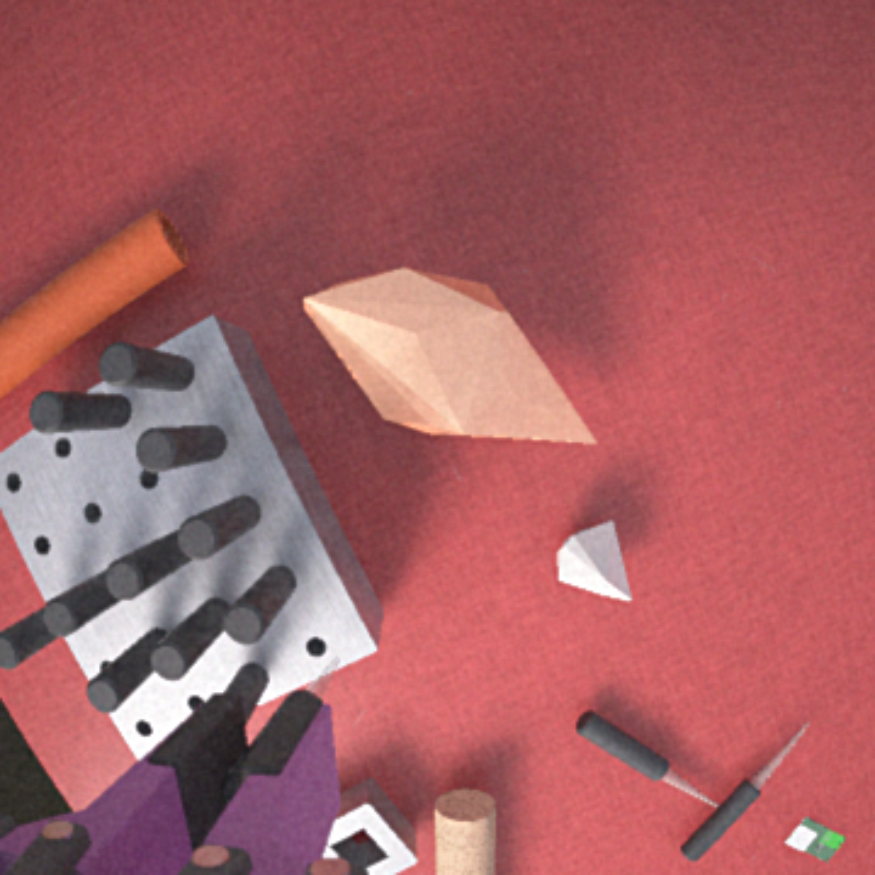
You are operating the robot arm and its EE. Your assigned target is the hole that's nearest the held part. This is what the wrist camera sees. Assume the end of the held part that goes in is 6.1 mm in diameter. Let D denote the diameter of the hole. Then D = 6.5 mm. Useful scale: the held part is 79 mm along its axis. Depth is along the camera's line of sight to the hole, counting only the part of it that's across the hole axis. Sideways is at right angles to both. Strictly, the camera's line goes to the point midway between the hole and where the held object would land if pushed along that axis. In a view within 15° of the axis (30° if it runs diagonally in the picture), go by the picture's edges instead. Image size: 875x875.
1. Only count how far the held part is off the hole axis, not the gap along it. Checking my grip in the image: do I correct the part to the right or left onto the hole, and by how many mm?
Left, 7.2 mm
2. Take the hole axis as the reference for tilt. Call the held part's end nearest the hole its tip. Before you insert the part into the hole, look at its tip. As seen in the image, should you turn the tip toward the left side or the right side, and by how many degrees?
The left side, 6 degrees
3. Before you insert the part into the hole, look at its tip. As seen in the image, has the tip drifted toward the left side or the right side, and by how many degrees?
The right side, 6 degrees
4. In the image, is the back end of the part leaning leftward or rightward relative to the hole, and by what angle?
Leftward, 6°
